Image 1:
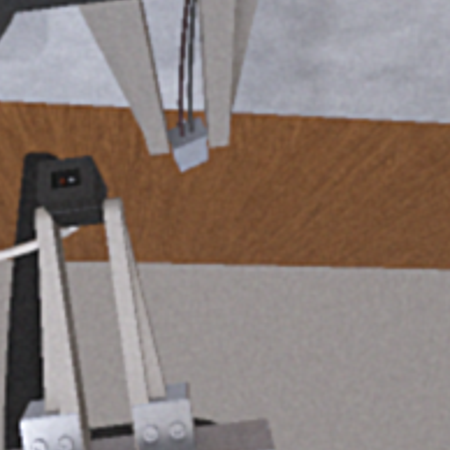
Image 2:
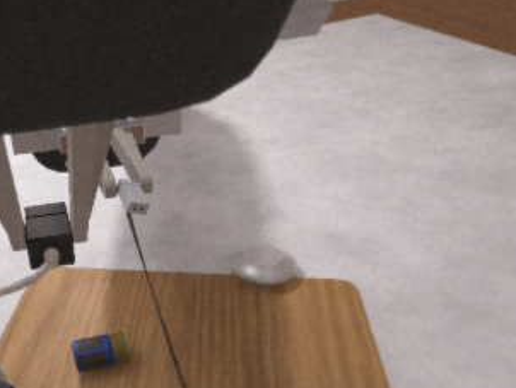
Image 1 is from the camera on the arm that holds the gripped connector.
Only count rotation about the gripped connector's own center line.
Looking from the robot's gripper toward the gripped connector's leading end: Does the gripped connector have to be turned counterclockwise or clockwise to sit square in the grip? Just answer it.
Clockwise

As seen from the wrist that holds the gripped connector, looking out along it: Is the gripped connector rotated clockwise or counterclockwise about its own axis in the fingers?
Counterclockwise

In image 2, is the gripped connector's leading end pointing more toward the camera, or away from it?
Toward

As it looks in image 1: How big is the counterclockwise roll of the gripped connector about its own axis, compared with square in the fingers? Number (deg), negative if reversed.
18
